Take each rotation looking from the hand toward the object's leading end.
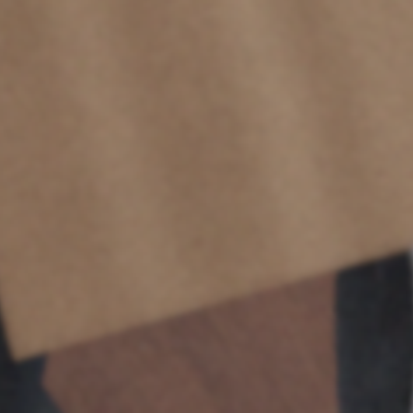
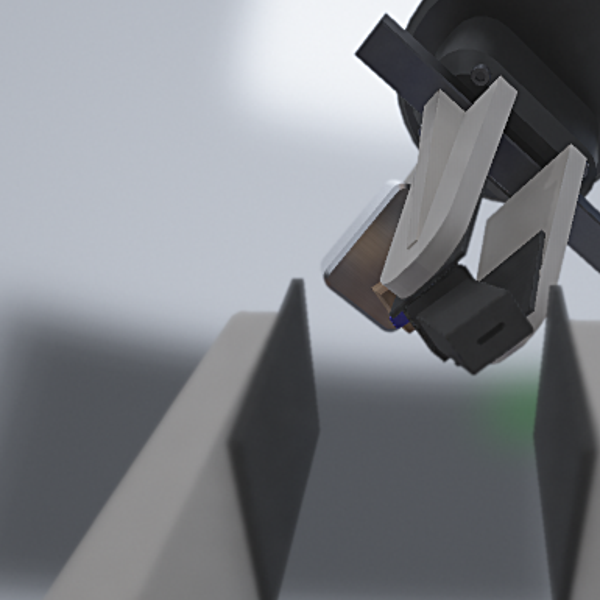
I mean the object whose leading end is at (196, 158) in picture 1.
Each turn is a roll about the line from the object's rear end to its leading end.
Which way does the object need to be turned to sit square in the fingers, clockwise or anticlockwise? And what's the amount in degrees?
17° clockwise
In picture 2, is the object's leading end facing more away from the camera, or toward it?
toward
